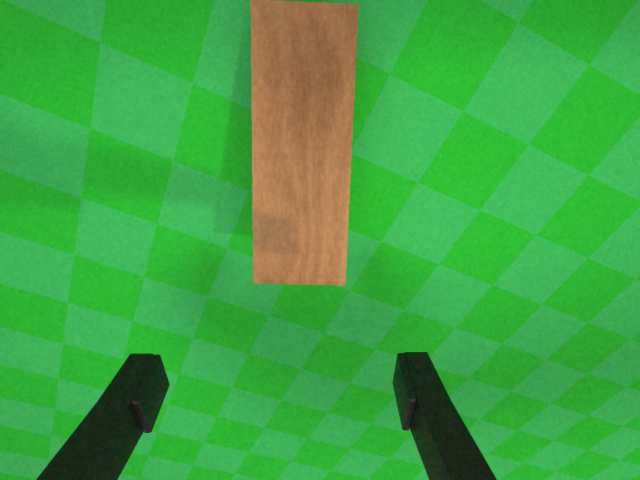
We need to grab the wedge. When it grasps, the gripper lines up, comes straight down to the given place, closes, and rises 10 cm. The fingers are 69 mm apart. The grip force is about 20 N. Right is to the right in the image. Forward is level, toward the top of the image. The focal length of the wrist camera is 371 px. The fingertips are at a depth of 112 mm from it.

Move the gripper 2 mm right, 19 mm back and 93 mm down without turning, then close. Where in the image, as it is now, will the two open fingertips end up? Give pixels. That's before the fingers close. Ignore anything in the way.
(235, 251) and (362, 251)

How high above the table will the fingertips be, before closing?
7 mm

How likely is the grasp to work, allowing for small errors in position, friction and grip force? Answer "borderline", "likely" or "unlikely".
borderline

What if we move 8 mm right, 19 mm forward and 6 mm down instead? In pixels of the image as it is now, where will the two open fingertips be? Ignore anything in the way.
(187, 308) and (426, 307)

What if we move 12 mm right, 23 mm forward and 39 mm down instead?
(223, 237) and (415, 237)
